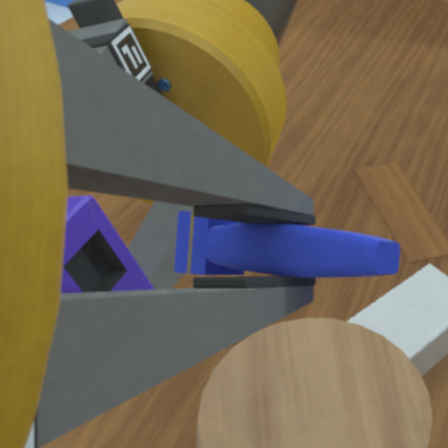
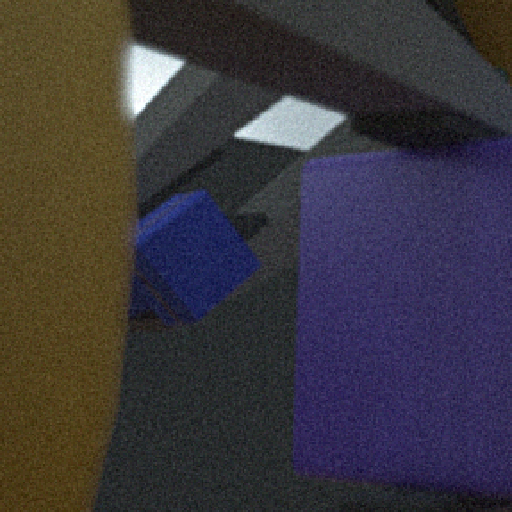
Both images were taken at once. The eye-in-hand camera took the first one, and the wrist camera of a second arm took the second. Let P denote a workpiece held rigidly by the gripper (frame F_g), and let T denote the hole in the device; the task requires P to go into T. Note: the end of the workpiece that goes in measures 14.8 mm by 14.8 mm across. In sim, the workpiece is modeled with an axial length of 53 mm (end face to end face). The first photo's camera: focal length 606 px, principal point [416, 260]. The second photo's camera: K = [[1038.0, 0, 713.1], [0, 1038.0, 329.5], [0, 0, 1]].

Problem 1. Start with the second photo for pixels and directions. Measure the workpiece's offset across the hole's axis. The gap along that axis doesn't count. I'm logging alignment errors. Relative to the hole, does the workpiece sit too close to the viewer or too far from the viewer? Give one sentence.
It sits too close to the viewer.

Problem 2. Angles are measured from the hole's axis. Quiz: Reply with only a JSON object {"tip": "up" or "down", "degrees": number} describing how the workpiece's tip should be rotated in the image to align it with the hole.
{"tip": "down", "degrees": 2}

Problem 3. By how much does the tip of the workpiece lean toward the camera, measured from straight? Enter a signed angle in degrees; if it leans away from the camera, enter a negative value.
6°

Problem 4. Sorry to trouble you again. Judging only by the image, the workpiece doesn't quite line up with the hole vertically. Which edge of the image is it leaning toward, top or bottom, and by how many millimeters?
Top, 5.2 mm

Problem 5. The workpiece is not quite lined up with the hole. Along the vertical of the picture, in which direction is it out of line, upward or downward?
Upward

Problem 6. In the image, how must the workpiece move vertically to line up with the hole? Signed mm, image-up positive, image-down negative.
-5.2 mm
